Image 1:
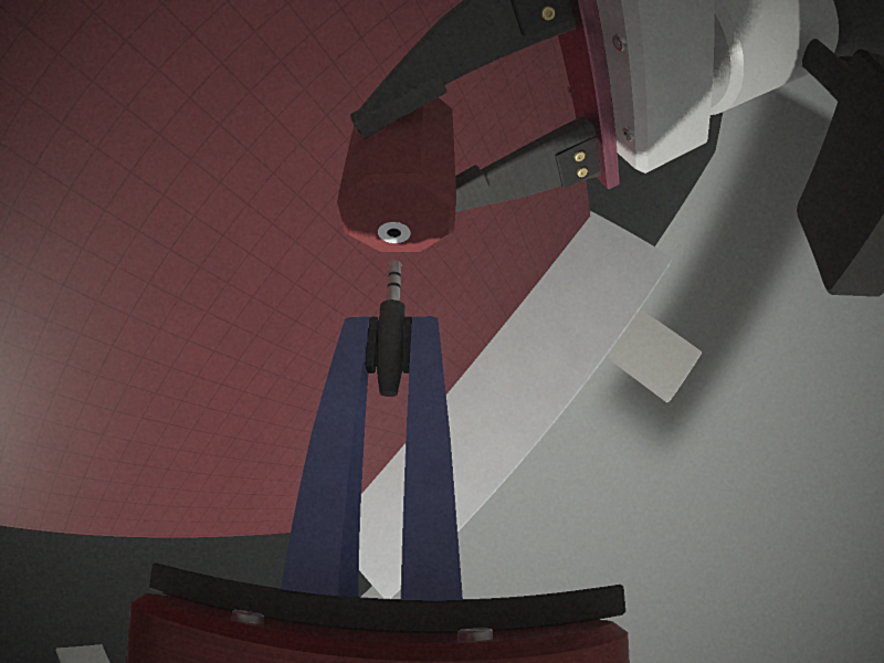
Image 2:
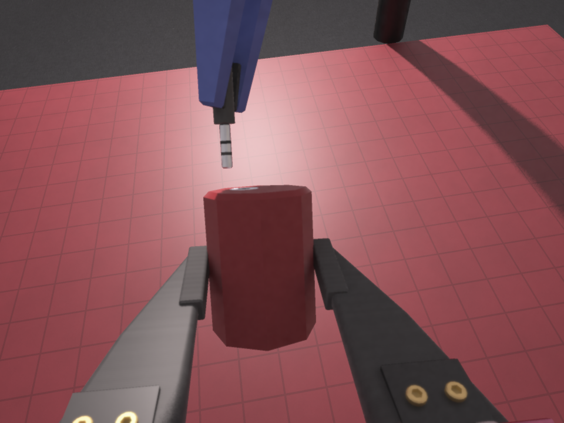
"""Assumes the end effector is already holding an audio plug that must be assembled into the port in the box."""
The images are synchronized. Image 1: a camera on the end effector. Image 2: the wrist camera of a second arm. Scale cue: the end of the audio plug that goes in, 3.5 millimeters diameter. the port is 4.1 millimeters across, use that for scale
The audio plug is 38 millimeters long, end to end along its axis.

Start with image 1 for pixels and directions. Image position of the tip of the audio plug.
(395, 262)

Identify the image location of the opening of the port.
(394, 232)

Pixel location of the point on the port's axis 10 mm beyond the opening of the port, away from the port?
(392, 261)

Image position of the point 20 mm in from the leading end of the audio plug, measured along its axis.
(391, 326)

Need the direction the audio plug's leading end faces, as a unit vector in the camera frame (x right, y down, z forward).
[-0.01, -0.90, 0.43]

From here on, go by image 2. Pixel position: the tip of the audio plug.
(227, 168)

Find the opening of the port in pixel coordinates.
(244, 188)

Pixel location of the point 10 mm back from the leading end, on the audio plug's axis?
(225, 136)

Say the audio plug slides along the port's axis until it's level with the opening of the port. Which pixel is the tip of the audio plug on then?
(228, 189)

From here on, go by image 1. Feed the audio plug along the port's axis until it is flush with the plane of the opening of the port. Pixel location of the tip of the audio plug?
(396, 244)

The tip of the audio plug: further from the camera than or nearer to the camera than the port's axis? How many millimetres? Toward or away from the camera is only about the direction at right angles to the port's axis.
5.1 mm further

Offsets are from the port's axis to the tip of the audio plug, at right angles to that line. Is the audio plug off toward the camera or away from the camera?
away from the camera

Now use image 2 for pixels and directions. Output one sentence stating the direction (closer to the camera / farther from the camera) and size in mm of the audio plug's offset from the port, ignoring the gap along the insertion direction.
The audio plug is 1.9 mm farther from the camera.

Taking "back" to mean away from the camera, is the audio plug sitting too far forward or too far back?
too far back
